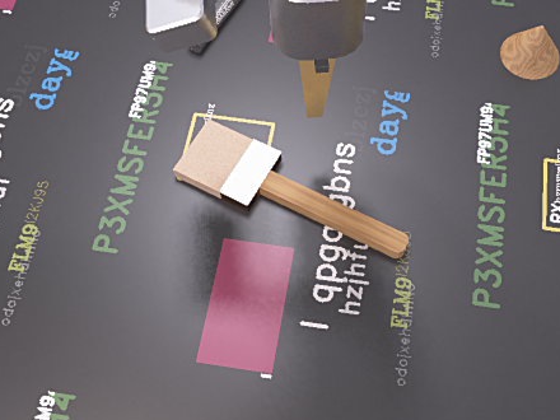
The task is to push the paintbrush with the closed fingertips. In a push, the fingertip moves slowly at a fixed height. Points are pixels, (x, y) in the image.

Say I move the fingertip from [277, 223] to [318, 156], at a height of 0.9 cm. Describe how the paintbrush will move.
It slides, and turns counterclockwise by about 35° (seen from above).
